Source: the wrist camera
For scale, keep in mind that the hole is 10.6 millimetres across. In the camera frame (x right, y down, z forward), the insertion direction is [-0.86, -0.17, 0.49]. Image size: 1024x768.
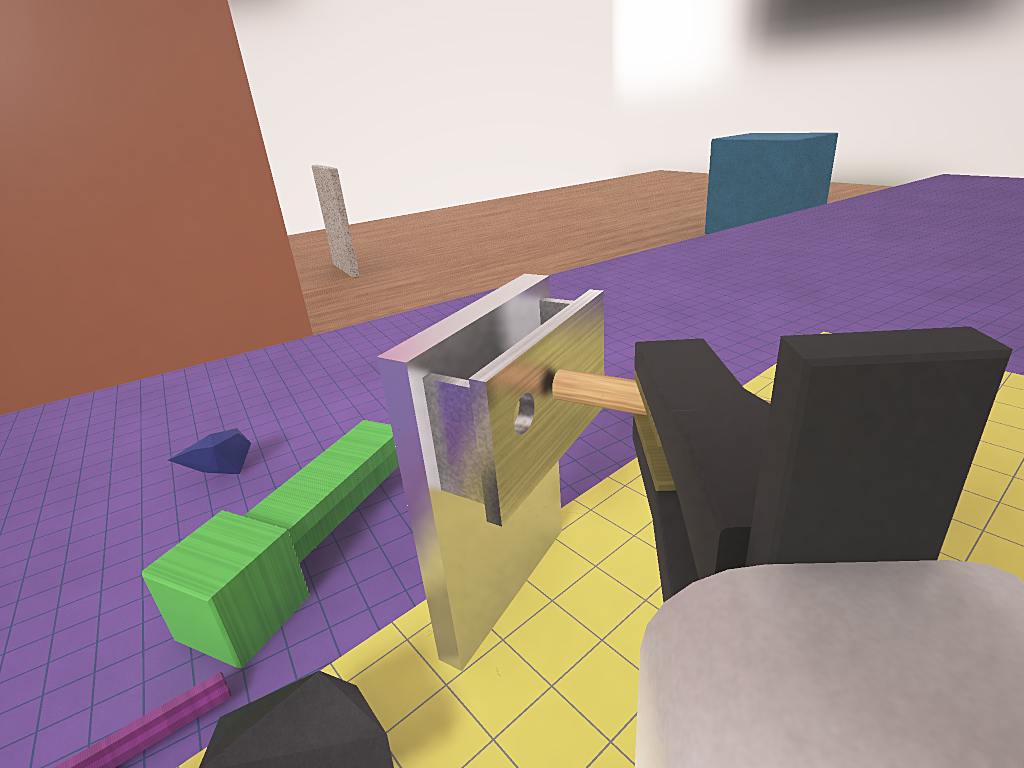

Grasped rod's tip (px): (559, 383)
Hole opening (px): (524, 413)
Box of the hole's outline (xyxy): [513, 393, 534, 434]
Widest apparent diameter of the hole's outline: 42 px
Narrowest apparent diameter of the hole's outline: 19 px
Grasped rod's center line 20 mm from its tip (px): (630, 396)
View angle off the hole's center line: 63°
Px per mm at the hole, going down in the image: 4.0
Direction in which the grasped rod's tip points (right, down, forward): [-0.86, -0.15, 0.49]
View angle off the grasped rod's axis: 65°
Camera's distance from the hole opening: 14.1 cm
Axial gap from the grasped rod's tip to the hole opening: 1.8 mm
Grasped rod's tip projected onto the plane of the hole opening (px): (553, 382)
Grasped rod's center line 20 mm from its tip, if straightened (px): (630, 397)
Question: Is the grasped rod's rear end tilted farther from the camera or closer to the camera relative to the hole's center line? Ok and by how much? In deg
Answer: 0°
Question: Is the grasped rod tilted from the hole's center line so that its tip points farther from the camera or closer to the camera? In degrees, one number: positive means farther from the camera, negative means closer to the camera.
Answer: 0
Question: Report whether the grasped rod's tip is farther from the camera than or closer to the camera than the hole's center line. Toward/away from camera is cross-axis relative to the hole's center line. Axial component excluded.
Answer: Farther
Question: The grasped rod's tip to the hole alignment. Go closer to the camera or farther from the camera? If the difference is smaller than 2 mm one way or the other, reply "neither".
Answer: Closer
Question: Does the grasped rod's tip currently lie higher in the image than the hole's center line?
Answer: Yes
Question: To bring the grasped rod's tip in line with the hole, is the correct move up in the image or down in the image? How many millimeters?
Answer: Down, 9.4 mm
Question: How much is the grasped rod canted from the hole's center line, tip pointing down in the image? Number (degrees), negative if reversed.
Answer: 1
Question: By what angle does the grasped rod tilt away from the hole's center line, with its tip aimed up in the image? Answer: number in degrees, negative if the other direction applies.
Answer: -1
